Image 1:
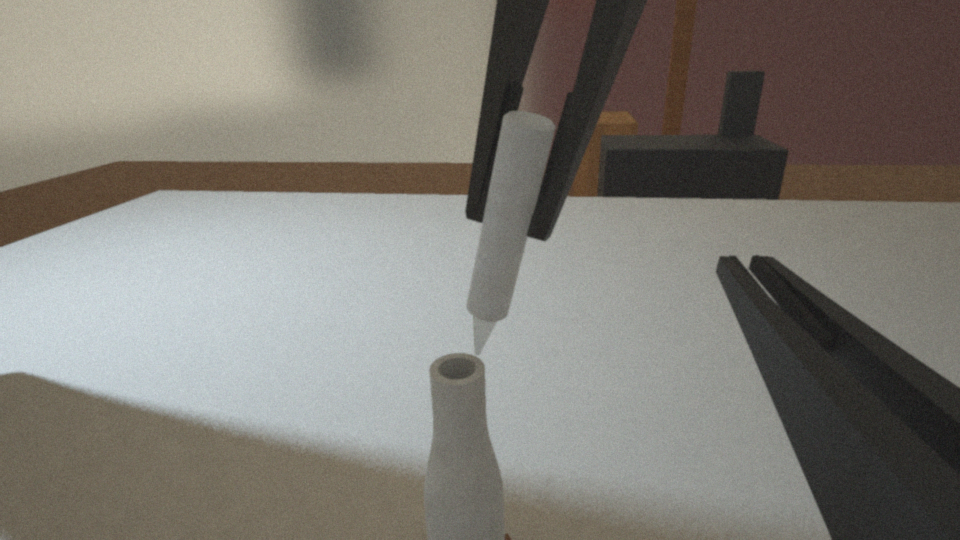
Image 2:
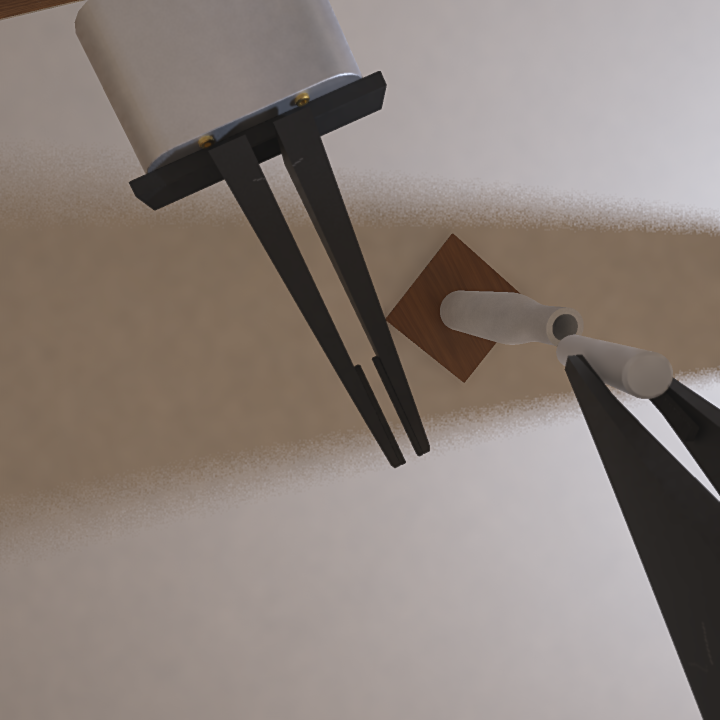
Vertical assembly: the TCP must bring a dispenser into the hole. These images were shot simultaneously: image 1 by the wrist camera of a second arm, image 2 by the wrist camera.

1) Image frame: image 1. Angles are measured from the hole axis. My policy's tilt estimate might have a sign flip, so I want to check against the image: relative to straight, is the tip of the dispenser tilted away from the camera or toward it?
The tip is tilted away from the camera.
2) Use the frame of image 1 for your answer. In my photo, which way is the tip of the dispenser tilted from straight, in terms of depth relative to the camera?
Away from the camera
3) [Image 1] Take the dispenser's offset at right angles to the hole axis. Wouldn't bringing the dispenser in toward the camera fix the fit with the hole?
Yes
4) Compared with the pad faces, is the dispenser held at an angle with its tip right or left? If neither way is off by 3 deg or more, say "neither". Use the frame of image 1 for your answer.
Left
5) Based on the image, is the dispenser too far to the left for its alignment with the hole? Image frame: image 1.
No
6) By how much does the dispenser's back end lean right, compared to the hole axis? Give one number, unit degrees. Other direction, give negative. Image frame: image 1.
11
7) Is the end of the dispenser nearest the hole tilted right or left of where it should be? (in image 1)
left
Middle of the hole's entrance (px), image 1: (457, 368)
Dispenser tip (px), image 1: (477, 353)
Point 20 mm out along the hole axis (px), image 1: (454, 313)
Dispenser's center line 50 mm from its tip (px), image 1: (507, 218)
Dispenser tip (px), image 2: (558, 346)
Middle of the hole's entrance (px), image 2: (565, 327)
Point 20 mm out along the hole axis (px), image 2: (593, 332)
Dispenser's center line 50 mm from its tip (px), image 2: (605, 361)
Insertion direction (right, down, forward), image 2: [-0.14, -0.18, 0.97]
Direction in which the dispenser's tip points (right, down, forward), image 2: [0.10, -0.15, 0.98]
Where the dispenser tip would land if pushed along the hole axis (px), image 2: (557, 346)
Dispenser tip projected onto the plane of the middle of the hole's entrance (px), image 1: (477, 357)
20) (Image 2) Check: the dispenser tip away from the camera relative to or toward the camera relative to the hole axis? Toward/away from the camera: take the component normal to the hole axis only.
Toward
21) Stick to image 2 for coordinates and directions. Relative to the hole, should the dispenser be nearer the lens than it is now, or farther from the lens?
Farther
